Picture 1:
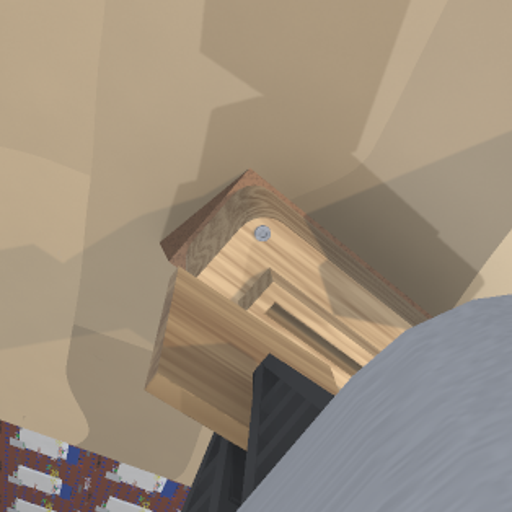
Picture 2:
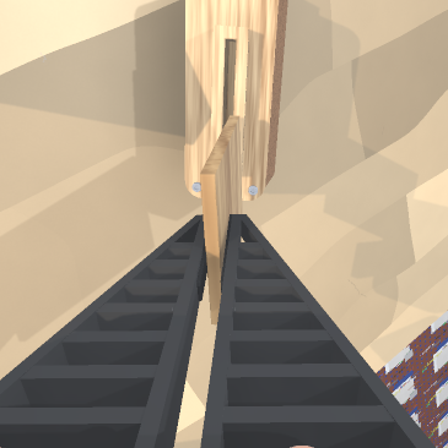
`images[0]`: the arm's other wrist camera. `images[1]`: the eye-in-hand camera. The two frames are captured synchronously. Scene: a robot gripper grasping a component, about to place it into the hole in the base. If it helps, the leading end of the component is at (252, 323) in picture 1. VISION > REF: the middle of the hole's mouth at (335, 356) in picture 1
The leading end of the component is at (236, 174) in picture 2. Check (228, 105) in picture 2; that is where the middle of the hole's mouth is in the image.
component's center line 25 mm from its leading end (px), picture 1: (257, 363)
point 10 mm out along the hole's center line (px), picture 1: (343, 375)
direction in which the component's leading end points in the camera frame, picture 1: [-0.13, -0.28, 0.95]
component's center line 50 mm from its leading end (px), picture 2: (219, 234)
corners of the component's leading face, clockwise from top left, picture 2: (229, 115), (239, 115), (242, 226), (234, 226)
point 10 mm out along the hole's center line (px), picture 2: (226, 108)
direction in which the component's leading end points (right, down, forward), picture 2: [0.05, -0.45, 0.89]
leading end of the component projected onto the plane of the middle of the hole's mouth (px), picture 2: (237, 172)
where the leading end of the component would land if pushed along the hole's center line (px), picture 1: (251, 316)
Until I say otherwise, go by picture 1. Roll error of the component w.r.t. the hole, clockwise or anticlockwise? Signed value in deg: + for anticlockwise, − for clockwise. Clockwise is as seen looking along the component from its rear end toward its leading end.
3.8
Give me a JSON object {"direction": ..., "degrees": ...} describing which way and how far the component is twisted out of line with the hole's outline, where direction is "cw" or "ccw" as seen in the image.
{"direction": "ccw", "degrees": 3.8}
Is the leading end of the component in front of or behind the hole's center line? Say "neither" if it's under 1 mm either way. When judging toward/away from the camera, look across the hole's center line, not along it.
in front
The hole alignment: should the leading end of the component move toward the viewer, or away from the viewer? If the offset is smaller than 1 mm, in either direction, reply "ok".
away
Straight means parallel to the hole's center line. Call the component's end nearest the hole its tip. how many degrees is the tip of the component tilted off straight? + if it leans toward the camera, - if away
-7.3°
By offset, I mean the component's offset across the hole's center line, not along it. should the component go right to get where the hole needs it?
yes
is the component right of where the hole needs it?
no
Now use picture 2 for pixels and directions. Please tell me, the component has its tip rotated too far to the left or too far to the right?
Too far to the right.
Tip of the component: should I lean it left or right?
Left.
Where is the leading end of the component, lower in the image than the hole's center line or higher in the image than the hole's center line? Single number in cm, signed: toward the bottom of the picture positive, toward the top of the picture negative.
2.7
